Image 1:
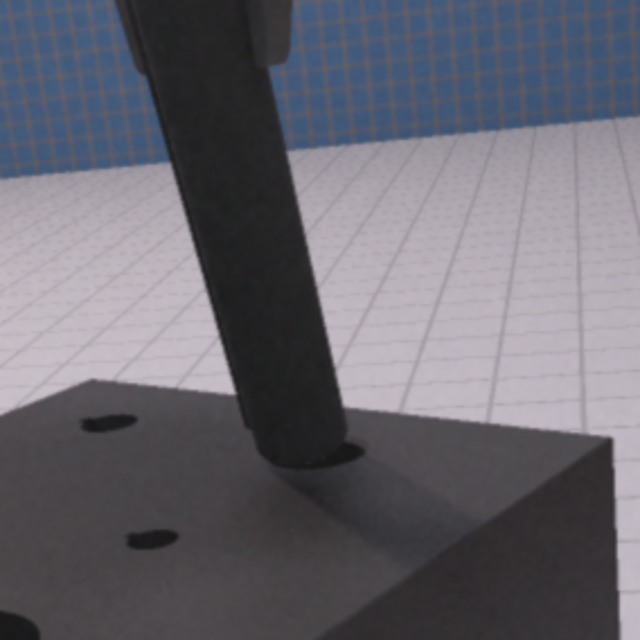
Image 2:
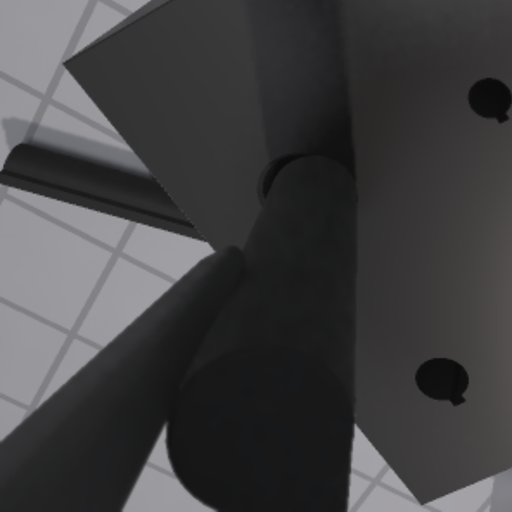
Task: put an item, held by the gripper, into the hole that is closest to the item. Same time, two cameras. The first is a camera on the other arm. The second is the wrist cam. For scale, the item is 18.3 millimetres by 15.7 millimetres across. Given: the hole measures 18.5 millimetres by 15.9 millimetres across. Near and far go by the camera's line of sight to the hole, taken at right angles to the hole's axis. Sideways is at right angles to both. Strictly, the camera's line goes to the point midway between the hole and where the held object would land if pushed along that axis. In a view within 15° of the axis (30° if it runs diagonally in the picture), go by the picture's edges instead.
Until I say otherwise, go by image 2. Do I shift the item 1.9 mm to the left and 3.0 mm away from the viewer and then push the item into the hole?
Not yet. Tilt the item's tail end 3 degrees to the left and 21 degrees away from the viewer, pivoting on its tip. Then make that move, and guide it straight in.
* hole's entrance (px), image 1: (317, 451)
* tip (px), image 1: (302, 437)
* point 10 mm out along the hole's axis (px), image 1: (311, 395)
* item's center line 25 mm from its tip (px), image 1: (271, 313)
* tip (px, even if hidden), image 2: (314, 196)
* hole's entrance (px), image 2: (303, 194)
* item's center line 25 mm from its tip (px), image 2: (306, 230)
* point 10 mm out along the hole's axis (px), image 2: (288, 221)
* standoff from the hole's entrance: 3.7 mm
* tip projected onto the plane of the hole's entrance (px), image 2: (319, 187)
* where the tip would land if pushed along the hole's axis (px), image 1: (304, 458)
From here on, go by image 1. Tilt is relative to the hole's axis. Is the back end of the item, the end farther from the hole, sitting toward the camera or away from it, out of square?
Toward the camera
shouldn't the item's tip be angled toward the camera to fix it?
yes
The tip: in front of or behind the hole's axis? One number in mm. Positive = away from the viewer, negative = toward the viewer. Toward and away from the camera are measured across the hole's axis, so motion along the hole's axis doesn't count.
-2.7
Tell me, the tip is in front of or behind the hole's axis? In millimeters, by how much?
in front, 2.7 mm
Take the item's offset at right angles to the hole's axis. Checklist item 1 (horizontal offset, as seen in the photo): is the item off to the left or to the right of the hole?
Left
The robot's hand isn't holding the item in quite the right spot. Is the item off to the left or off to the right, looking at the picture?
It's off to the left.
